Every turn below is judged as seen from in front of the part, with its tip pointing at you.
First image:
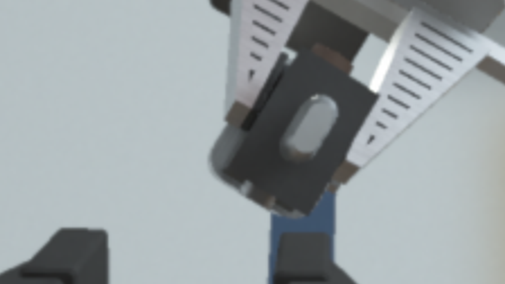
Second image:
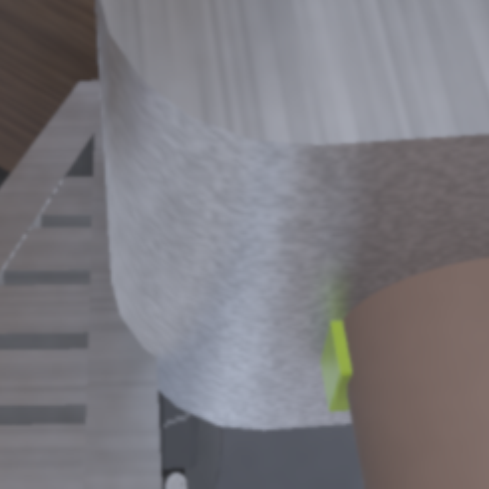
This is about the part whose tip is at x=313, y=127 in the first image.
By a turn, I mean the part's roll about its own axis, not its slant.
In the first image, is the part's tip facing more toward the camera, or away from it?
toward
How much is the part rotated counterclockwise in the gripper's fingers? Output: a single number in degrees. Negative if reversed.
-3
